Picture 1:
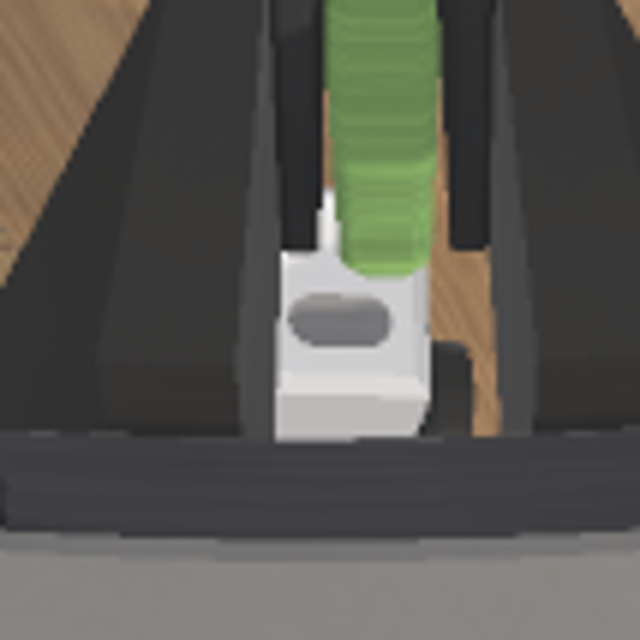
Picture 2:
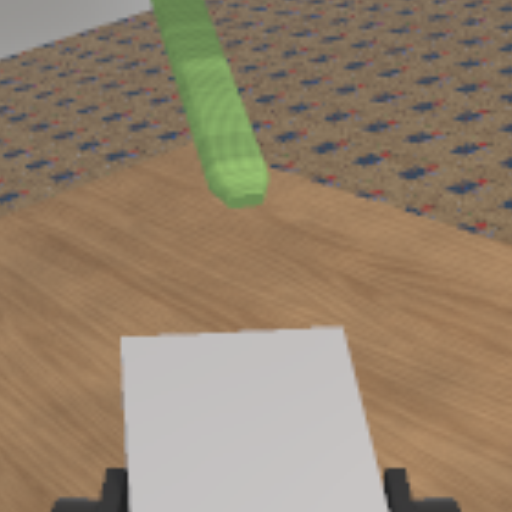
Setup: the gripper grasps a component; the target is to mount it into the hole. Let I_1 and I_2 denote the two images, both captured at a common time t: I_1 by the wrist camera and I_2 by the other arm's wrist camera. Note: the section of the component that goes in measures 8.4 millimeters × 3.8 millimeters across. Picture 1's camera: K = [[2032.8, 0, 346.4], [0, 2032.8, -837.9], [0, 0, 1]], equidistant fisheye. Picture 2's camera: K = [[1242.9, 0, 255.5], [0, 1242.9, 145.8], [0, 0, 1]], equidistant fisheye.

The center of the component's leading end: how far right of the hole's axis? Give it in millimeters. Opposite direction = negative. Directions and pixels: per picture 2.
2.5

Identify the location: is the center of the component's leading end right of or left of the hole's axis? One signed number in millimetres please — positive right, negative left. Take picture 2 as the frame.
2.5

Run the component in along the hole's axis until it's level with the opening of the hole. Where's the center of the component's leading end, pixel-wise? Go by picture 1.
(356, 365)

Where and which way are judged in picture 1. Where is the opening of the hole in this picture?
(340, 320)

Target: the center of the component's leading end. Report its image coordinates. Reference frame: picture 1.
(385, 266)

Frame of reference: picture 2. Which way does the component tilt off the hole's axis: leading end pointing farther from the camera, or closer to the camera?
farther

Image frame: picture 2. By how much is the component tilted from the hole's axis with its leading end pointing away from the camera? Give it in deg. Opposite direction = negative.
6

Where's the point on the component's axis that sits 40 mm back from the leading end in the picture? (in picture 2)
(188, 33)

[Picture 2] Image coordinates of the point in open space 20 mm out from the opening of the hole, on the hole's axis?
(236, 261)

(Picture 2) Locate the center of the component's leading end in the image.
(245, 200)

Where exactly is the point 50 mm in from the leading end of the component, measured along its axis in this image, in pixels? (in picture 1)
(382, 36)

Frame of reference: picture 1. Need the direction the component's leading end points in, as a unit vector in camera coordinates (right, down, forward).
[0.02, 0.78, 0.63]

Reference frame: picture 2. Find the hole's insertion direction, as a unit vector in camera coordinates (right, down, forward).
[0.12, 0.57, -0.81]

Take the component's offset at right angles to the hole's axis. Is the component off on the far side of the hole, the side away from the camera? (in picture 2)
No

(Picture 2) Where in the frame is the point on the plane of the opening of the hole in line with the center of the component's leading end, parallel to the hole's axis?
(270, 337)

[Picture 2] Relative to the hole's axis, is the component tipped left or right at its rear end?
left

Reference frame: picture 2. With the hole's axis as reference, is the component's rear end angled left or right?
left

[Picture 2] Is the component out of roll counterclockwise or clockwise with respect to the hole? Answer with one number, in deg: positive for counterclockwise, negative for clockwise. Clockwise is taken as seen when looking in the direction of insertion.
-1

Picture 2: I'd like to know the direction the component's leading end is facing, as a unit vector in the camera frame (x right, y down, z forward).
[0.23, 0.62, -0.75]

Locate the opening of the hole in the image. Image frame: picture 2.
(254, 369)

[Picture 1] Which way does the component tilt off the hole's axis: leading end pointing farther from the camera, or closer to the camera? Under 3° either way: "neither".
farther

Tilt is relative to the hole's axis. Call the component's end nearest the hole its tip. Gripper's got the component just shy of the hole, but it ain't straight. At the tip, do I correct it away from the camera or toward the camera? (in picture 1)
Toward
